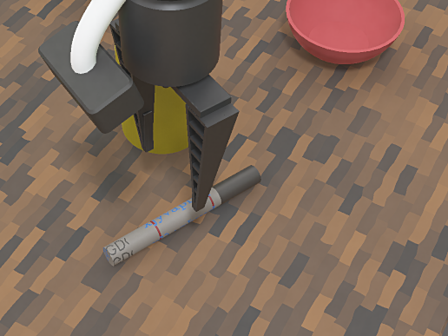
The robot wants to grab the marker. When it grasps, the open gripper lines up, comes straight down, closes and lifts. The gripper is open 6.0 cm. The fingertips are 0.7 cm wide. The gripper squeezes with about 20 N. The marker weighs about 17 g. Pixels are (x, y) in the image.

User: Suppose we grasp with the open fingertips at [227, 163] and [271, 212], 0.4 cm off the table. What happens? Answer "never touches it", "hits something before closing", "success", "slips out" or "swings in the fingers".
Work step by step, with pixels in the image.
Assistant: Way in: clear.
The fingers overlap it by 1.2 cm from their tips.
Width at the pads: 1.6 cm
Once gripped, the pads press on it head-on.
Weight: about 17 g
Center of mass: [185, 213], 6.0 cm horizontally from the middle of where it's gripped
The pads can hold that.
Answer: success
